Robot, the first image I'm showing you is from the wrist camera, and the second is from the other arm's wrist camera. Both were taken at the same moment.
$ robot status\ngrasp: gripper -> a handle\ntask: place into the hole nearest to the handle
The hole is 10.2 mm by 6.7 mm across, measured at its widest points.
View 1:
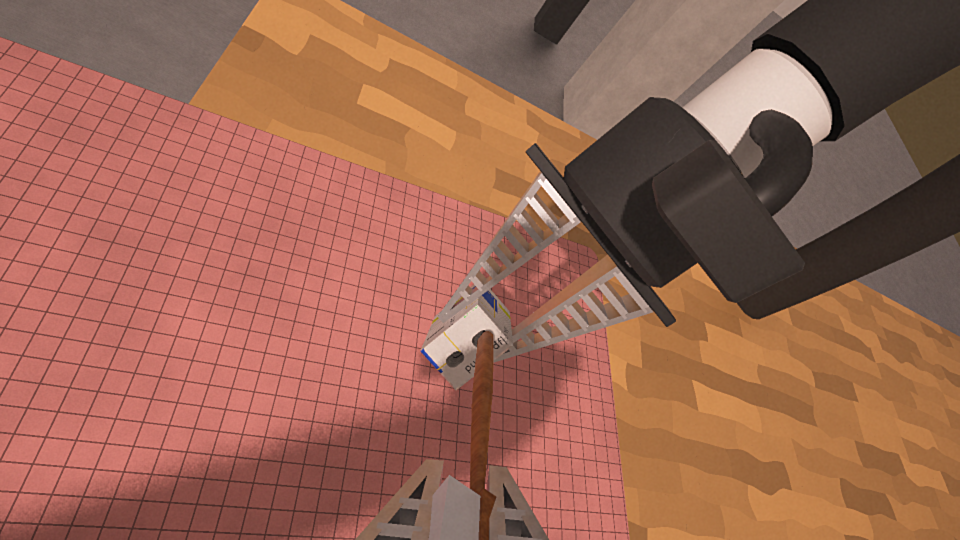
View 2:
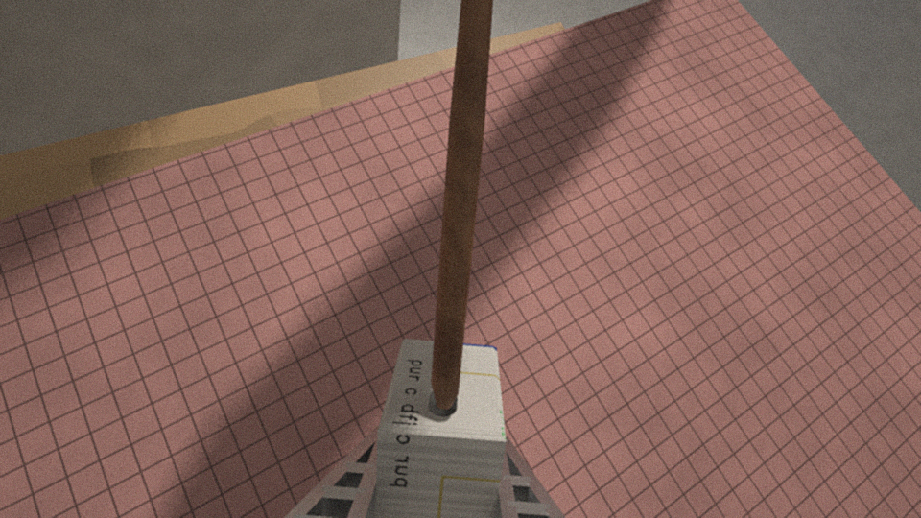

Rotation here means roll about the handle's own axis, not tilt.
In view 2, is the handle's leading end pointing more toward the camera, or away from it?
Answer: away
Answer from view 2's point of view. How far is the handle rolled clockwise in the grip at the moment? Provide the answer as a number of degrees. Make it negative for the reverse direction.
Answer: 31
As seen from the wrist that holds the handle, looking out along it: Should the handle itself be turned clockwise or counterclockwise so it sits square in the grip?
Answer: counterclockwise
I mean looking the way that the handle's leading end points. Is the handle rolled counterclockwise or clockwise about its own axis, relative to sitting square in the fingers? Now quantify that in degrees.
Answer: clockwise, 31 deg
